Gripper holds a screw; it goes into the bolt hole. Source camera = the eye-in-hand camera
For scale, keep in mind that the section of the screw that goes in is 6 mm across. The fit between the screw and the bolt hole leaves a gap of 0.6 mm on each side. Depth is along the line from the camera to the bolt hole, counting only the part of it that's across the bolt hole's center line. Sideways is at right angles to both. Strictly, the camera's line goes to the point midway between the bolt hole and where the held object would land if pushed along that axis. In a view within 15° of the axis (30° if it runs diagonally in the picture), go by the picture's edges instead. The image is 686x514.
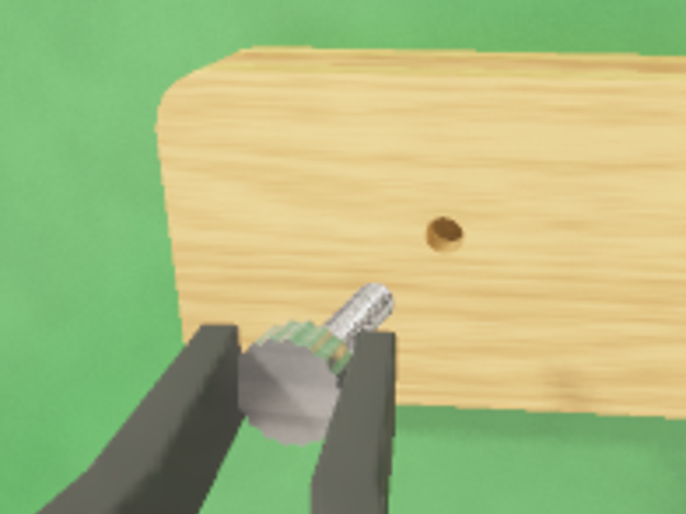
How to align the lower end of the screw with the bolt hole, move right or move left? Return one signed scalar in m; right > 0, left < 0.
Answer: 0.005
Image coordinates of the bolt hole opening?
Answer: [444, 235]
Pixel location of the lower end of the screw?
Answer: [376, 300]
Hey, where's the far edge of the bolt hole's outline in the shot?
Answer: [435, 251]
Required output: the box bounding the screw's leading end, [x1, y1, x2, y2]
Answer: [358, 281, 395, 318]
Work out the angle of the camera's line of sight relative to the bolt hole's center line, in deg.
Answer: 24.7°
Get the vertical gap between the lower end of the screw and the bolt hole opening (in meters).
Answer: 0.033 m
